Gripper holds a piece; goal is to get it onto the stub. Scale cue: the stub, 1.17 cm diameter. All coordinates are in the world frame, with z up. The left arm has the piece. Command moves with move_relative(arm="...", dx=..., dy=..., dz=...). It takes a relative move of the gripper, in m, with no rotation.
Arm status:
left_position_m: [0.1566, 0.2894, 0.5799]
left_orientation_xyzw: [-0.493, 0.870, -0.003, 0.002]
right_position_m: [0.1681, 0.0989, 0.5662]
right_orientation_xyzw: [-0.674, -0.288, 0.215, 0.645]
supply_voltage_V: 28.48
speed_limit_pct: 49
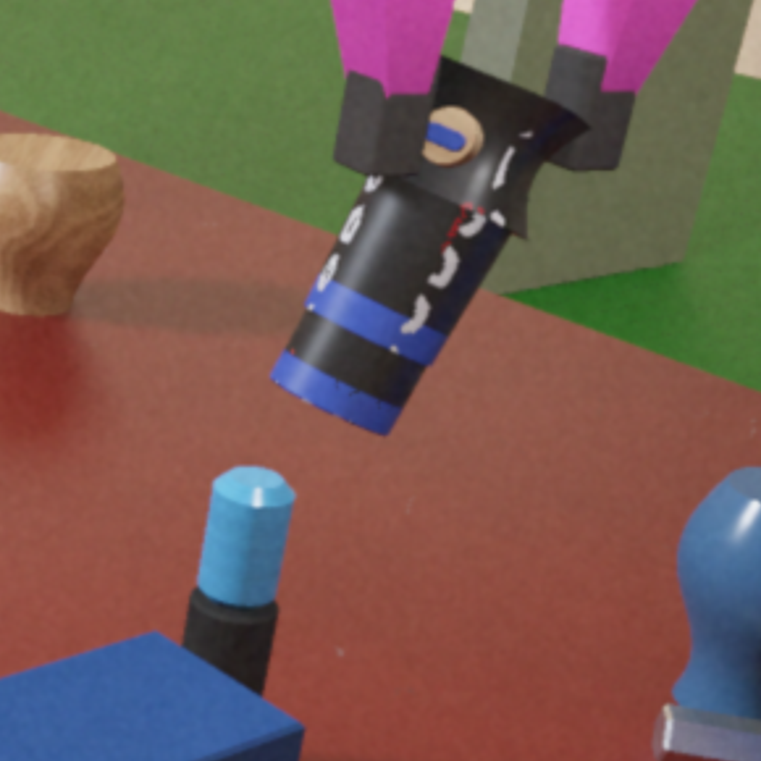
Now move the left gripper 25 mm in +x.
move_relative(arm="left", dx=0.0250, dy=0.0000, dz=0.0000)
